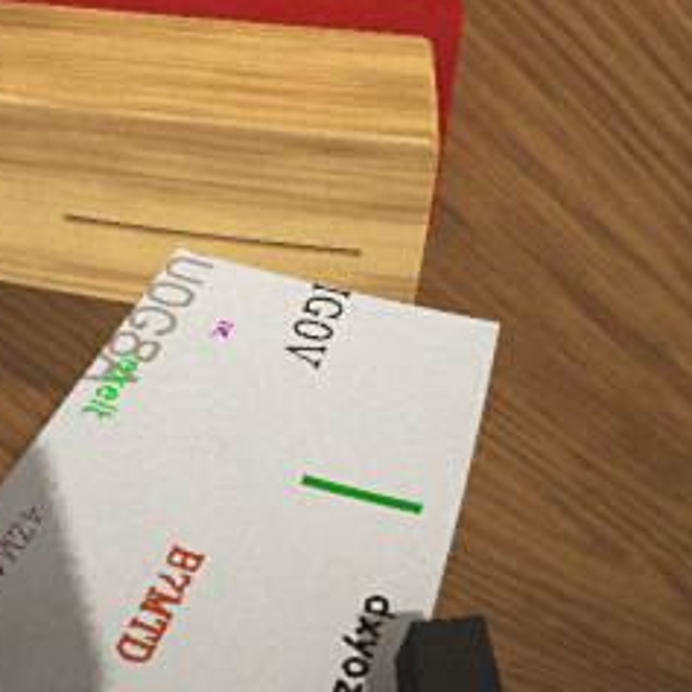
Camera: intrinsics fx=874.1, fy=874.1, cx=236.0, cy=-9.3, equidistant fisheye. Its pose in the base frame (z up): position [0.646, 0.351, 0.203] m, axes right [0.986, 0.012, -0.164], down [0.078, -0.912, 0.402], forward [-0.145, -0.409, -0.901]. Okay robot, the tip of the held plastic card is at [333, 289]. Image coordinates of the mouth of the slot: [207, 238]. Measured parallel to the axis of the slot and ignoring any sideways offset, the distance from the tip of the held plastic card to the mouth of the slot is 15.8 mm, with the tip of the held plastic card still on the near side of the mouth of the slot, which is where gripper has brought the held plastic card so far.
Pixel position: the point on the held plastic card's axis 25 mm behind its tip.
[283, 397]
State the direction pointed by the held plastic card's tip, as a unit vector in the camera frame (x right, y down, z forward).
[0.36, -0.34, 0.87]
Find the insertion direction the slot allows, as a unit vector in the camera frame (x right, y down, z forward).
[0.16, -0.40, 0.90]
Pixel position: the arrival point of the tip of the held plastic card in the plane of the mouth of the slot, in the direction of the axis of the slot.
[340, 227]
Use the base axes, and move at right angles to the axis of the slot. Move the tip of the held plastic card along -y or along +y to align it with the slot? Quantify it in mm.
5.8 mm -y
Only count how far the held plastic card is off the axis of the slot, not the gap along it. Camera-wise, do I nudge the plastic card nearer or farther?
farther
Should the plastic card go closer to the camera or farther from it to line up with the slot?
Farther
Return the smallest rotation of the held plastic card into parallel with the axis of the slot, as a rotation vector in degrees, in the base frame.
[2, 12, 0]
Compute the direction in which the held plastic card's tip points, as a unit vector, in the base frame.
[0.20, -0.04, -0.98]
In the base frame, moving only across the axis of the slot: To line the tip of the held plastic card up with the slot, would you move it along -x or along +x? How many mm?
23.6 mm -x
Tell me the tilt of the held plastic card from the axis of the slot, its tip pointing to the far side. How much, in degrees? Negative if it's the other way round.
1
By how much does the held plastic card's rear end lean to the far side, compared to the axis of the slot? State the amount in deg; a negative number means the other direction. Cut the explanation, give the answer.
-1
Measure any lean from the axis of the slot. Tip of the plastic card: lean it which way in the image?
Left
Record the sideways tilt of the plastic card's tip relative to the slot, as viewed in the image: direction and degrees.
Right, 12°
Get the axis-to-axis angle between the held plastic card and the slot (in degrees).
12
